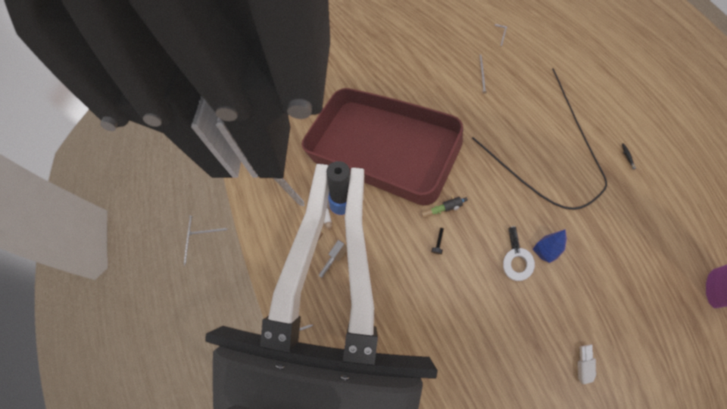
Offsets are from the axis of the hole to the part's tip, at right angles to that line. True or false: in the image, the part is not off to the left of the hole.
False

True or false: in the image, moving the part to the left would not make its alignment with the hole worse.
False

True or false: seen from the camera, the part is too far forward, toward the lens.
True

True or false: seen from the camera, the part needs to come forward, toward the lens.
False

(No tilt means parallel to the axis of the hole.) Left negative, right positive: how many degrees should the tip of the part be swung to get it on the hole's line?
-9°

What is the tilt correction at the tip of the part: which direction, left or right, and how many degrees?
Left, 9°

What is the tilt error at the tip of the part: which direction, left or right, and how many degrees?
Right, 9°

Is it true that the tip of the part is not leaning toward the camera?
Yes

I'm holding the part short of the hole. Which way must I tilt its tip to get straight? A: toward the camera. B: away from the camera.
A

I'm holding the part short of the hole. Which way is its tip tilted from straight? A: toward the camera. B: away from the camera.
B
